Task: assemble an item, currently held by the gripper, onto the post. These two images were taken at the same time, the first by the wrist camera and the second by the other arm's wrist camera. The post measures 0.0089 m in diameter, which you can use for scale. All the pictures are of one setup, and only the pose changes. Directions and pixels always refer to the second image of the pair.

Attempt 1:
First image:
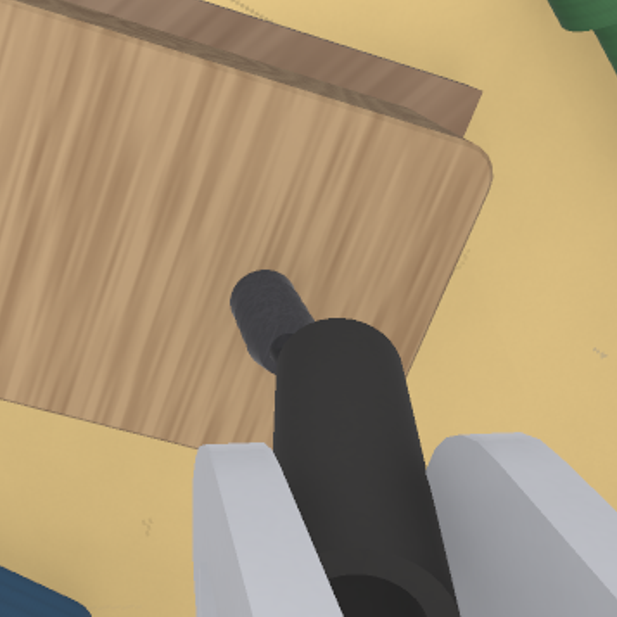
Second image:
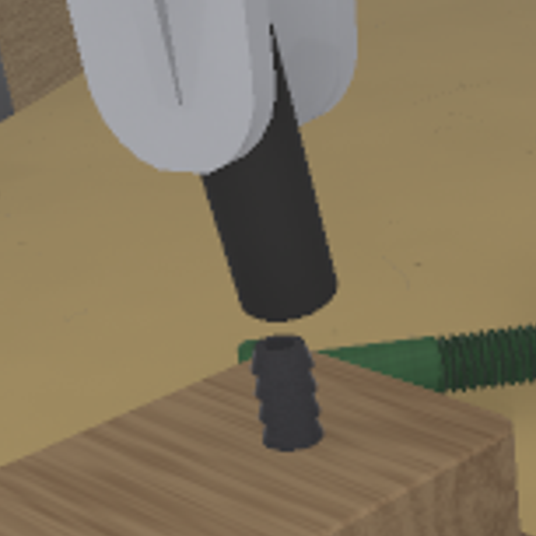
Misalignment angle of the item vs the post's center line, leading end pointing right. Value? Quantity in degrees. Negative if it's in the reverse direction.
6

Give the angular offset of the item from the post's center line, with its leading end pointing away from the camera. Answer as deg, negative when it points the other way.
12

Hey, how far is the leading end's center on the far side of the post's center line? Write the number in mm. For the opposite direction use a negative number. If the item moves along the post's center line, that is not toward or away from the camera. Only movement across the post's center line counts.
3.6

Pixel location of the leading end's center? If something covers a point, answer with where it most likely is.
[289, 294]

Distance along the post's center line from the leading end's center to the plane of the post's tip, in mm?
5.7 mm

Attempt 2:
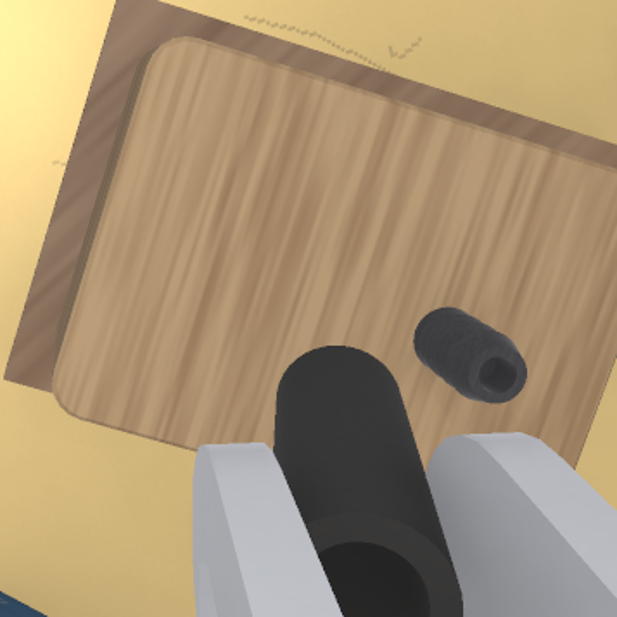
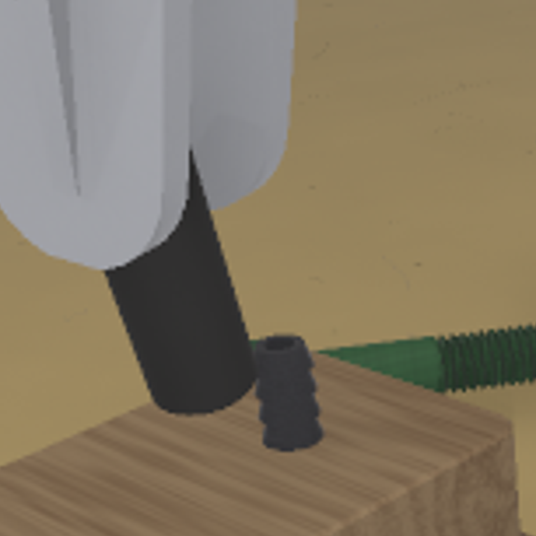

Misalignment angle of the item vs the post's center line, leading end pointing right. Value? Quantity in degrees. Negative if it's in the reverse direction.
7

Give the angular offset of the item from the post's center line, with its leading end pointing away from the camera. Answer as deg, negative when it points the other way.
12

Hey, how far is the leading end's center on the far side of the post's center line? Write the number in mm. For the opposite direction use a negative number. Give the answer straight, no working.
-16.9

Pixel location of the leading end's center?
[205, 382]

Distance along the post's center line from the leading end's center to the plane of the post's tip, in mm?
3.1 mm

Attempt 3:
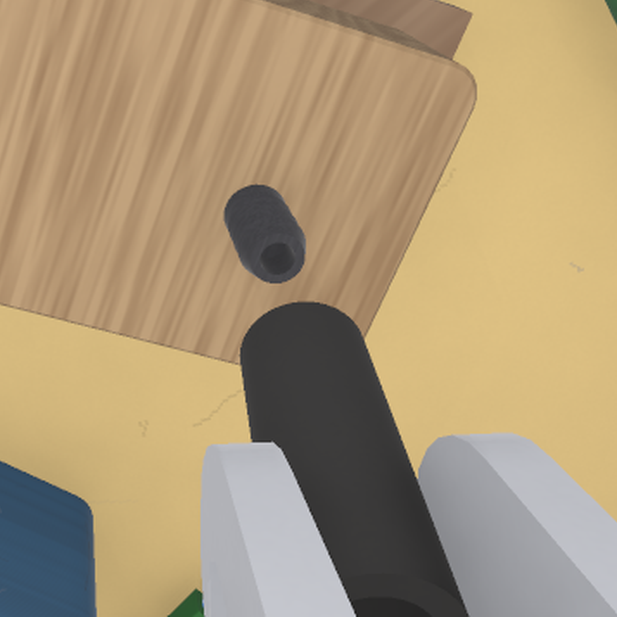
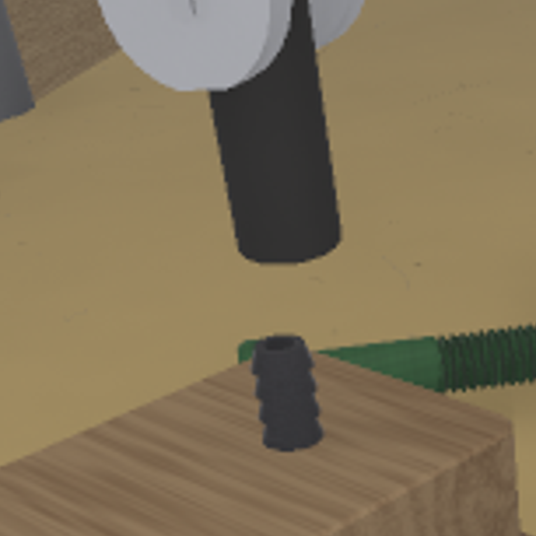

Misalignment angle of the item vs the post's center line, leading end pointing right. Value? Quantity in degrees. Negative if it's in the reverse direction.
1

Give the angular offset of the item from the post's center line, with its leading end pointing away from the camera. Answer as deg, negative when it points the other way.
6

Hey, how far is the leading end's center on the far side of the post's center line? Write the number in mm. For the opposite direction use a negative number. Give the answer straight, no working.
-2.7

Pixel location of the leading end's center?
[290, 243]

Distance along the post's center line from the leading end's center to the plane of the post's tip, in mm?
15.0 mm
